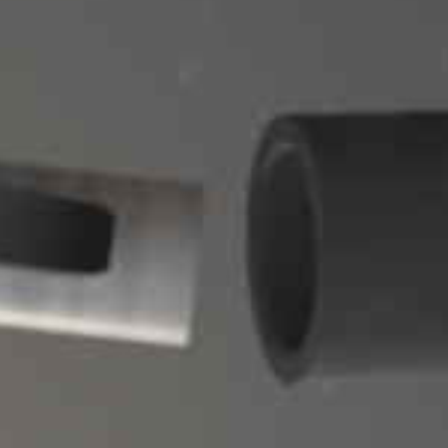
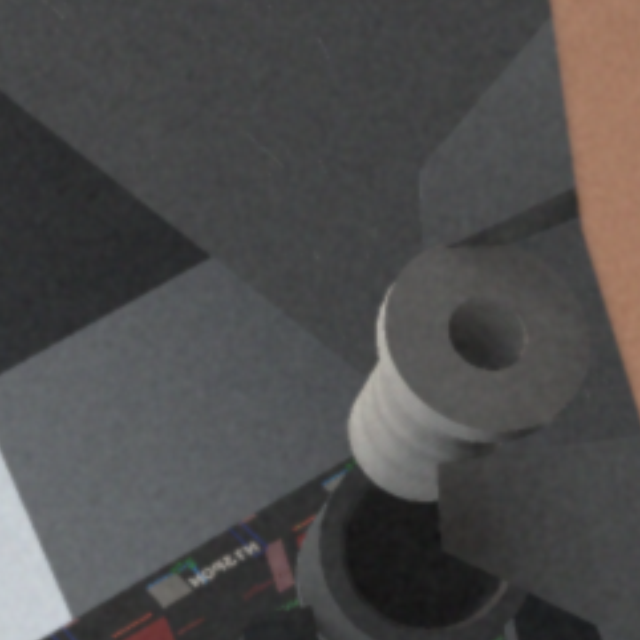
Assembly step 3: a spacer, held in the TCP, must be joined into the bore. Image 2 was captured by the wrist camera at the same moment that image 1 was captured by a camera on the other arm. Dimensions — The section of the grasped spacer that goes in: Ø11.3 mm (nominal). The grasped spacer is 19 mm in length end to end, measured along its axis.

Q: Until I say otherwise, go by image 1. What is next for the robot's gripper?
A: Swing the spacer's rear end 9° down in the image and 12° toward the camera, pivoting on its leading end. Move the spacer 8.5 mm toward the camera. Then push it straight in.
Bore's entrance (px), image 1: (283, 250)
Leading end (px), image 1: (193, 264)
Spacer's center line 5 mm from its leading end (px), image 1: (122, 256)
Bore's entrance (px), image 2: (428, 545)
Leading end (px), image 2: (417, 435)
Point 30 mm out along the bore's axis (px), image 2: (495, 487)
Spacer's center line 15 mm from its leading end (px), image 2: (472, 354)
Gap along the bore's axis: 4.0 mm
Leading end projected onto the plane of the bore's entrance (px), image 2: (410, 444)
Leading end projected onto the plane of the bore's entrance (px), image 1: (248, 262)
